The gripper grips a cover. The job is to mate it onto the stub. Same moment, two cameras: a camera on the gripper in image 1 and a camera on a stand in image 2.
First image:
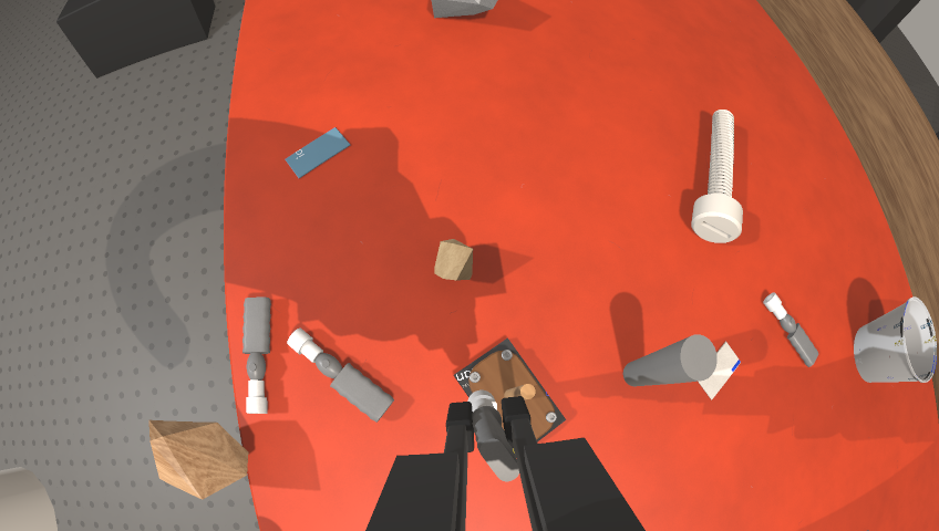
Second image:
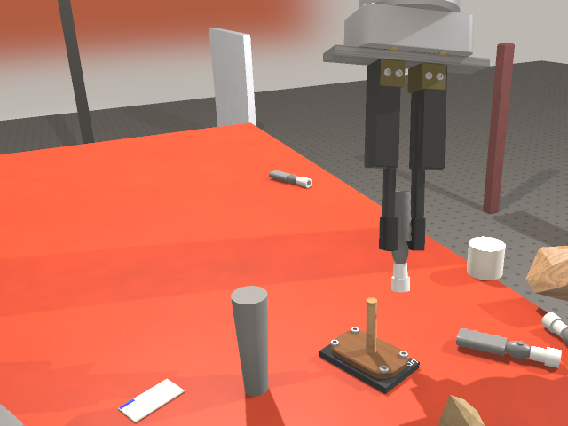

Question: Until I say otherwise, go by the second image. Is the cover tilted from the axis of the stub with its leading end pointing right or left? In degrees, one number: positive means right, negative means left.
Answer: 2.7

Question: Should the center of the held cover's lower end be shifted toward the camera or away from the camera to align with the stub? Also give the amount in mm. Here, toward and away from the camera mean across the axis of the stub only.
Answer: Toward, 12 mm

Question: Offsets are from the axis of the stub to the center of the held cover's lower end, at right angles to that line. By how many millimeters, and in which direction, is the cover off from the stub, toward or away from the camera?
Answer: 12 mm away from the camera

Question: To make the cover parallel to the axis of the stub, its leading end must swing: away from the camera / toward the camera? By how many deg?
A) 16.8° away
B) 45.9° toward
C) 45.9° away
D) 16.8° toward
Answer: A

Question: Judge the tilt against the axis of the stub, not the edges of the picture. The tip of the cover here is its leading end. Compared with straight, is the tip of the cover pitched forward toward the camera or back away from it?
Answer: The tip is pitched forward toward the camera.
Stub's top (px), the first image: (527,391)
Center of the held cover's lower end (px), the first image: (481,402)
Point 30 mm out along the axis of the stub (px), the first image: (545,387)
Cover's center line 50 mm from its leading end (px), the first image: (493,441)
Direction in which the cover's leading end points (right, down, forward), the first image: [-0.05, 0.03, 1.00]
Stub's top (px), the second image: (371,300)
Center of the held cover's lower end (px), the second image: (401,290)
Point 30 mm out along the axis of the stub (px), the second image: (372,260)
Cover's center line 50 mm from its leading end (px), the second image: (399,217)
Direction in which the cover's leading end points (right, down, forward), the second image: [0.04, 1.00, 0.08]
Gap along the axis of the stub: 2 mm
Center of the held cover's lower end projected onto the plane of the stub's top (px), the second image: (400,292)
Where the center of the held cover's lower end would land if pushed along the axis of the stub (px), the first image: (480,403)

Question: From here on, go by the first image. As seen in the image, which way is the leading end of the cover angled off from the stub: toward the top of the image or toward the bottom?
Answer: top

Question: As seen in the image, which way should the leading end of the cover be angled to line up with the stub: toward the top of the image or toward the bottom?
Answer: bottom
